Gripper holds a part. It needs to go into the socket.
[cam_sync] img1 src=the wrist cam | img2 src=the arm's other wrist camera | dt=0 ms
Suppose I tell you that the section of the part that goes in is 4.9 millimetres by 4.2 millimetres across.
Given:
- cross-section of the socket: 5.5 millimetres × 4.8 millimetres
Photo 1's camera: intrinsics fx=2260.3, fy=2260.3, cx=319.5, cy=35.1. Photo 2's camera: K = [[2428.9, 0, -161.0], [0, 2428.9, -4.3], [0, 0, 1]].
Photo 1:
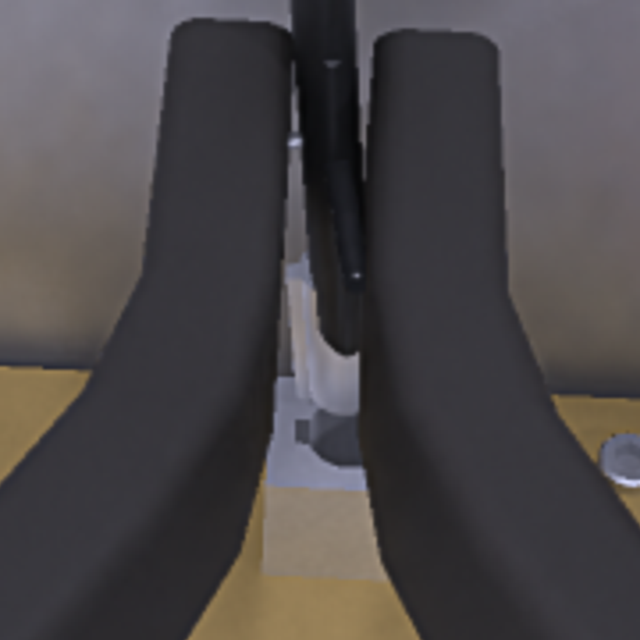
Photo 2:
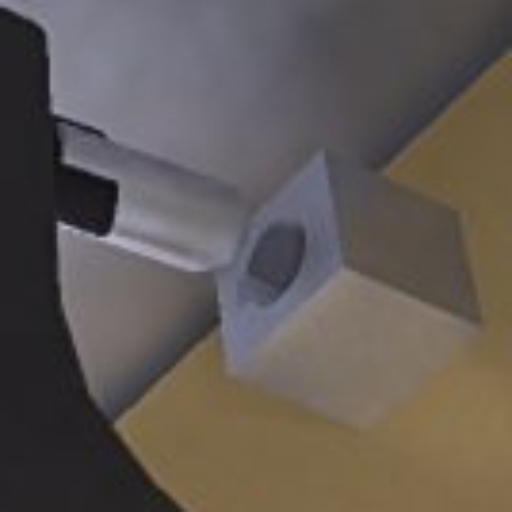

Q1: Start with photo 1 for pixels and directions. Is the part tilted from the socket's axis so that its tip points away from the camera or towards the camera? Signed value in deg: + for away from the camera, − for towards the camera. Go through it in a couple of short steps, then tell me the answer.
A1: If it were straight, the part would be seen about 39° from end-on
It's seen about 40° from end-on
Its rear end leans 40 - 39 = 1° away from the camera, so its tip points towards the camera
So: -1
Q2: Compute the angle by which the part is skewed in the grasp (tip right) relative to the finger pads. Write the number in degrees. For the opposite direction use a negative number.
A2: +5
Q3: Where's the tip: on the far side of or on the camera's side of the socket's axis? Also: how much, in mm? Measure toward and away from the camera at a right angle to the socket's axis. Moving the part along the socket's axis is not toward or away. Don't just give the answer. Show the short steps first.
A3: Photo 1: tip at (345, 392), socket at (349, 434)
Photo 2: tip at (233, 230), socket at (275, 261)
Let g be the gap along the axis, d the offset away from photo 1's camera, and s the offset to the right in photo 1
s ≈ -0.4 mm
In photo 1 it looks 2.3 mm out along the axis: 0.62 g + 0.79 d = 2.3
In photo 2 it looks 2.4 mm out along the axis: 0.86 g + 0.37 d - 0.34 s = 2.4
Solving: g = 2.1 mm, d = 1.3 mm
So: 1.3 mm to the far side
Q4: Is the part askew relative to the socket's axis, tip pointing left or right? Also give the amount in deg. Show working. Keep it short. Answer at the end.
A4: Tip at (345, 392)
20 mm back along its center line: (330, 139)
If it were straight, that would be at (365, 141)
The difference has a component of 35.1 px left
At about 19.64 px/mm, that's 35.1 / 19.64 = 1.8 mm
Its rear end leans asin(1.8 / 20) = 5° that way, so its tip points right
So: 5° right
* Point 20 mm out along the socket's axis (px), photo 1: (369, 189)
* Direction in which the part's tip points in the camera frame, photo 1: [0.05, 0.75, 0.66]
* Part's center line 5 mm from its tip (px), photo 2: (144, 198)
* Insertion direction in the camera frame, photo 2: [0.87, 0.39, 0.32]
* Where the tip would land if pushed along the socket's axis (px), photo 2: (268, 245)
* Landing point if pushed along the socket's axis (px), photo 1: (343, 416)
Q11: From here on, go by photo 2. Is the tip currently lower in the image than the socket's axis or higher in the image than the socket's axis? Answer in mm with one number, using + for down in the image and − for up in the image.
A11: -0.6
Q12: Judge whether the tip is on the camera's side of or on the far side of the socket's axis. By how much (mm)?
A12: 1.2 mm to the far side
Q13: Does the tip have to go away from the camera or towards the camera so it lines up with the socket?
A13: Towards
